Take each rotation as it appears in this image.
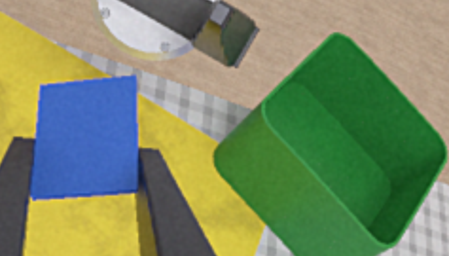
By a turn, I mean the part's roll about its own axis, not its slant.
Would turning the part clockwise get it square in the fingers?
Yes
